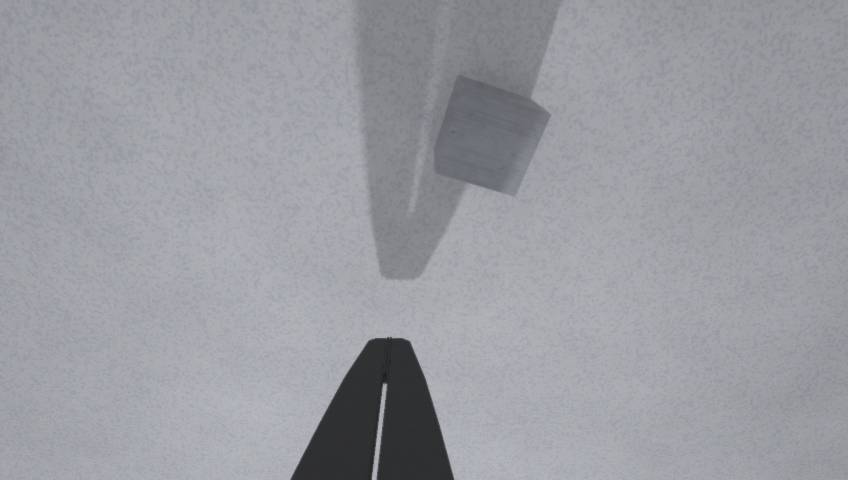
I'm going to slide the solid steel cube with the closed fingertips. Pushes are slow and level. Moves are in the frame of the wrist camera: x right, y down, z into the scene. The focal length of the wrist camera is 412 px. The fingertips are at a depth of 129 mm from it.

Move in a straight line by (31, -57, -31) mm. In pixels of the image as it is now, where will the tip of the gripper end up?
(508, 137)

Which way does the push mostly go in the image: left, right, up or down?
up

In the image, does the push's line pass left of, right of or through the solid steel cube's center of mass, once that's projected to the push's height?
Right of it

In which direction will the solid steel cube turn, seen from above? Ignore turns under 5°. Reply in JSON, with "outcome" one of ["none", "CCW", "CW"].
{"outcome": "CCW"}
